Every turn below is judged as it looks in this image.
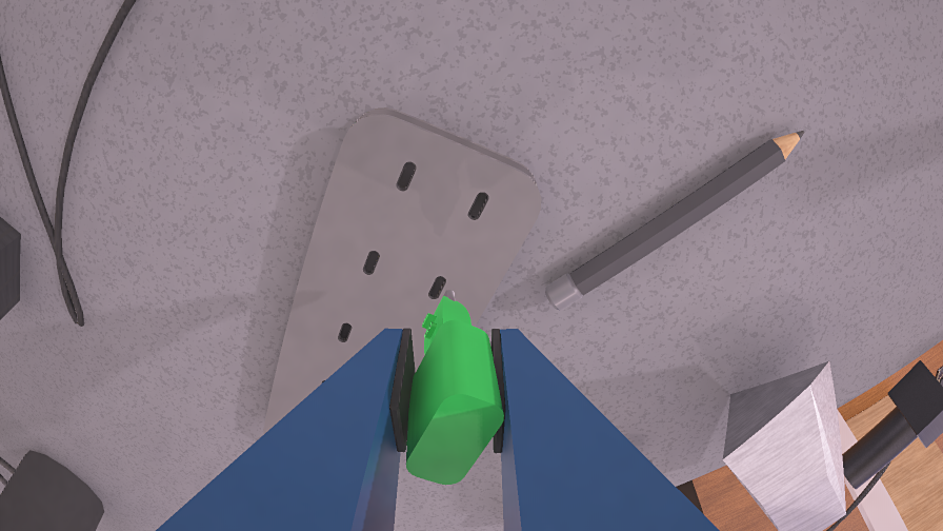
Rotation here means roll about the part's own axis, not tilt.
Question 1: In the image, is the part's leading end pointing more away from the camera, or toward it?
Away

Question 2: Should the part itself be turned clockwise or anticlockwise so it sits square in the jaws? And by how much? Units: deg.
27 degrees anticlockwise
